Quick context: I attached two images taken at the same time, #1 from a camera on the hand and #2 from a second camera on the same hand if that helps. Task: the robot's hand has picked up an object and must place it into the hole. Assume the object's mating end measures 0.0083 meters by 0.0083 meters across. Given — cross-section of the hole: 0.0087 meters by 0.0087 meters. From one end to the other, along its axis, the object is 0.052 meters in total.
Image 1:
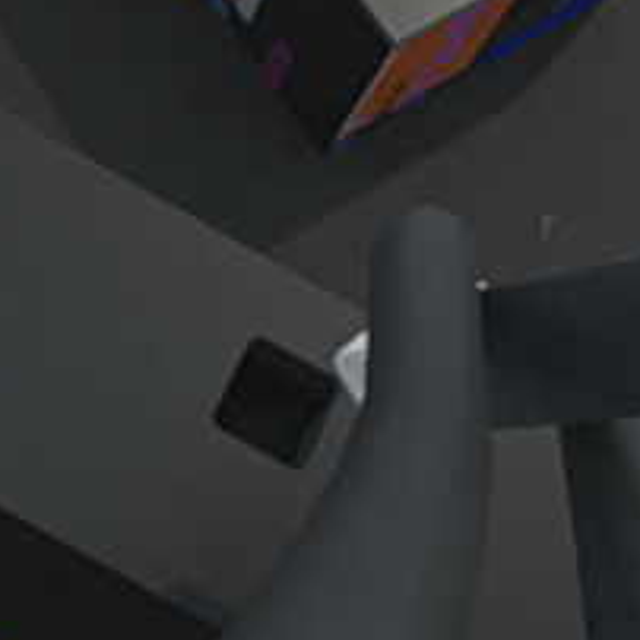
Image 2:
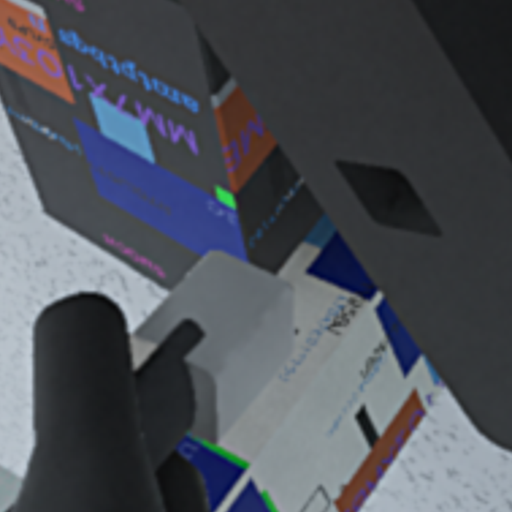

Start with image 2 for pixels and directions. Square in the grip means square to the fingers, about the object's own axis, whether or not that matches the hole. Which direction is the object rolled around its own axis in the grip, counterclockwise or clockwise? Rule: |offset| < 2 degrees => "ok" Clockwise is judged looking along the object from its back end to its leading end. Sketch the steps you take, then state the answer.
Across its leading end, its midline runs from [214, 281] to [294, 319]
Square in the fingers, that would run from [218, 297] to [290, 303]
So it's rolled about 25° clockwise
Final answer: Clockwise

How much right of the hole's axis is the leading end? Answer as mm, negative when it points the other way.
-3.7

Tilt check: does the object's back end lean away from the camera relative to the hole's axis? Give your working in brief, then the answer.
If it were straight, the object would be seen about 70° from end-on
It's seen about 54° from end-on
Its back end leans 70 - 54 = 16° towards the camera, so its leading end points away from the camera
Final answer: No

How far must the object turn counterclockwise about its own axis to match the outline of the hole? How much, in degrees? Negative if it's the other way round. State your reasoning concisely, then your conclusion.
Across its leading end, its midline runs from [214, 281] to [294, 319]
Matched to the hole, that would run from [218, 297] to [290, 302]
So it's rolled about 25° clockwise
Final answer: 25

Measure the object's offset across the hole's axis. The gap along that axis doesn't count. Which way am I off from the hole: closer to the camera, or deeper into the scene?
Closer to the camera.

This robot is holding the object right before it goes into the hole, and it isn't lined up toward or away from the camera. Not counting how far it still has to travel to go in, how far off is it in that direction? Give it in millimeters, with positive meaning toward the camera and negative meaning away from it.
+4.4 mm
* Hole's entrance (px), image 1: [277, 402]
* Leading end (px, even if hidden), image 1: [399, 374]
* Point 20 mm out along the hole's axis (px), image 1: [349, 311]
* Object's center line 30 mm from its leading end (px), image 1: [612, 341]
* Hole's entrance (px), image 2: [387, 198]
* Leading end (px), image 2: [253, 299]
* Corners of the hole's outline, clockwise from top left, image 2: [330, 158], [401, 169], [446, 238], [375, 224]
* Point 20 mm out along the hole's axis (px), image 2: [260, 366]
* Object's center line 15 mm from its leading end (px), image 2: [149, 415]
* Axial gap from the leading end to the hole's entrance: 17.3 mm
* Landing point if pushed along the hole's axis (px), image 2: [366, 154]
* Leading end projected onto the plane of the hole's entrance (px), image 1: [333, 446]

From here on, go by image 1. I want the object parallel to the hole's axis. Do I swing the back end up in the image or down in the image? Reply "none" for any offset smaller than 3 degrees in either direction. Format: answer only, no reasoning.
Up

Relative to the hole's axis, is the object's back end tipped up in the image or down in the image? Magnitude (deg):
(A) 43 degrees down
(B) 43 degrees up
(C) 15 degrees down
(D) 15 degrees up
C
